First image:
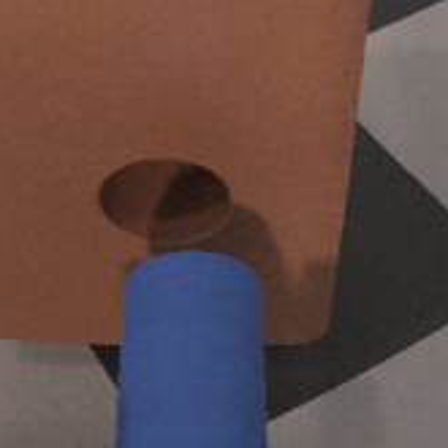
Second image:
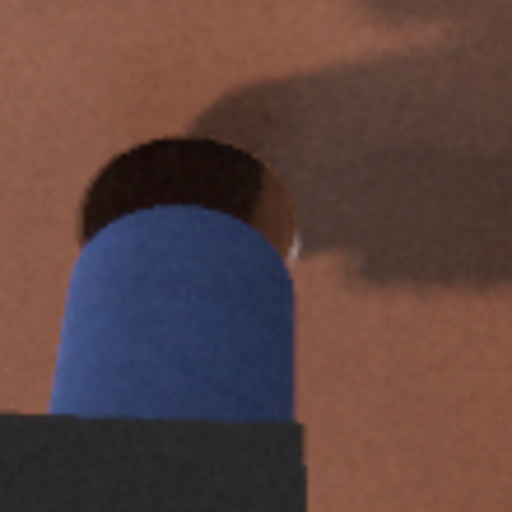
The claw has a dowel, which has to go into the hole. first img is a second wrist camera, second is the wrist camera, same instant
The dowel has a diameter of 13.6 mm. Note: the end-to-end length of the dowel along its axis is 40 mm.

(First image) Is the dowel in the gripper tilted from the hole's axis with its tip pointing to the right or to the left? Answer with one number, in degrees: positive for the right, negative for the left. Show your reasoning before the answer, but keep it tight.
Tip at [192, 291]
10 mm back along its center line: [191, 372]
If it were straight, that would be at [192, 372]
The difference has a component of 0.4 px to the left
At about 10.75 px/mm, that's 0.4 / 10.75 = 0.0 mm
Its rear end leans asin(0.0 / 10) = 0° that way
=> 0
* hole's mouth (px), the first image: [164, 204]
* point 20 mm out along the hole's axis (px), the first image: [160, 356]
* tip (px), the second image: [181, 299]
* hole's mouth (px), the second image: [188, 230]
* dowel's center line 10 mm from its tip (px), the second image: [173, 406]
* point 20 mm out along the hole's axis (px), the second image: [172, 426]
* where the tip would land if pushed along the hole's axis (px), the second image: [190, 192]
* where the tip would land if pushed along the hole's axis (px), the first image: [192, 205]
